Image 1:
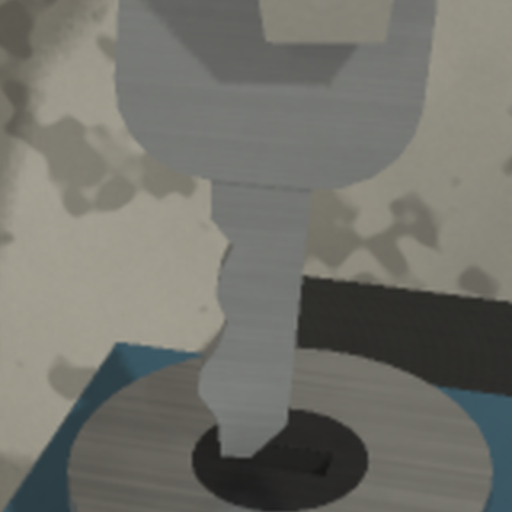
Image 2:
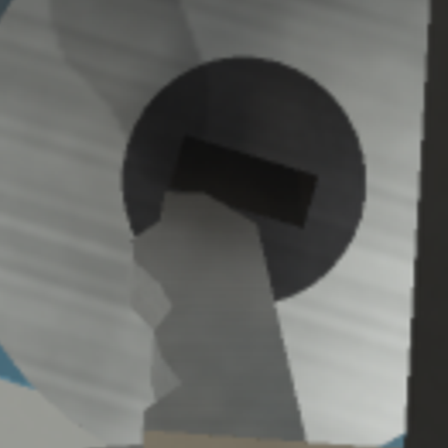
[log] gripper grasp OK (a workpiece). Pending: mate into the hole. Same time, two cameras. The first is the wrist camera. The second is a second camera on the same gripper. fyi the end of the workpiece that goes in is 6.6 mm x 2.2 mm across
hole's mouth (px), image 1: (280, 458)
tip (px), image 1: (236, 447)
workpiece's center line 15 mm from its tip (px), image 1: (253, 260)
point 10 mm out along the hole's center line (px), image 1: (280, 336)
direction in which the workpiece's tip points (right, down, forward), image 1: [-0.09, 0.91, 0.40]
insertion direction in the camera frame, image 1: [0.00, 0.92, 0.39]
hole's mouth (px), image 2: (244, 181)
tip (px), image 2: (183, 214)
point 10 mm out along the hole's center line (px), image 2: (249, 280)
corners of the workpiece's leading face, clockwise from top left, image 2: (165, 192), (204, 193), (201, 237), (162, 236)
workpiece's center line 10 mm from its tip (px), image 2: (200, 323)
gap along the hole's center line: 2 mm
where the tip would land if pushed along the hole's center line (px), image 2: (183, 199)
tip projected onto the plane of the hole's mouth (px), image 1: (236, 466)
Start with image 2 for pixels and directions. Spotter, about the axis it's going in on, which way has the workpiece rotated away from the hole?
Counterclockwise
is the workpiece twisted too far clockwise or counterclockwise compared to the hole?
counterclockwise
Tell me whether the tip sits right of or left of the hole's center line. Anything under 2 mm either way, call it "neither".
left
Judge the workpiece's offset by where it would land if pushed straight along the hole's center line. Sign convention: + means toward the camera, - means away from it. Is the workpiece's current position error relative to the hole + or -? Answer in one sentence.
The error is -.
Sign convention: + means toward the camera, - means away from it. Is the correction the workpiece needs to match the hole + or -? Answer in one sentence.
The correction is +.
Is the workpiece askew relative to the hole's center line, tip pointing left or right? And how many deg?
5 degrees left
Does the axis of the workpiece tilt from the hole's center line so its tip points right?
no
